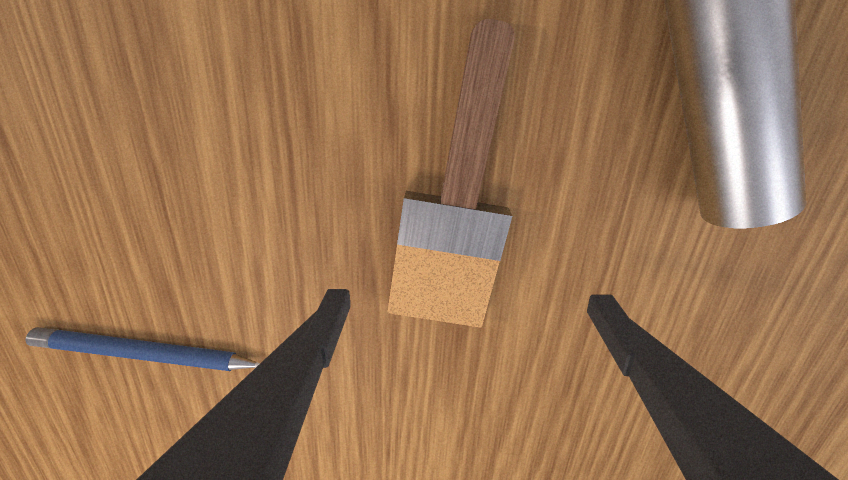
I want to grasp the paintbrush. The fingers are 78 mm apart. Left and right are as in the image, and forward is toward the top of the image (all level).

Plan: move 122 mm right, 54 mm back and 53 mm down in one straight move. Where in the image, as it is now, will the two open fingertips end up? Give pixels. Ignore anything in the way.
(622, 337) and (783, 340)

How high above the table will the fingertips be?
38 mm

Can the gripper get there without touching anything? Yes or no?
Yes

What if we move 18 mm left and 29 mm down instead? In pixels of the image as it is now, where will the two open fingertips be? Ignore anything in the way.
(321, 257) and (517, 261)

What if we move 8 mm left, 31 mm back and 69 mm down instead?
(367, 275) and (517, 278)

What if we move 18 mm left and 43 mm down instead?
(329, 242) and (510, 245)

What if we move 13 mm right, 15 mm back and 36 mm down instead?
(401, 281) and (584, 284)
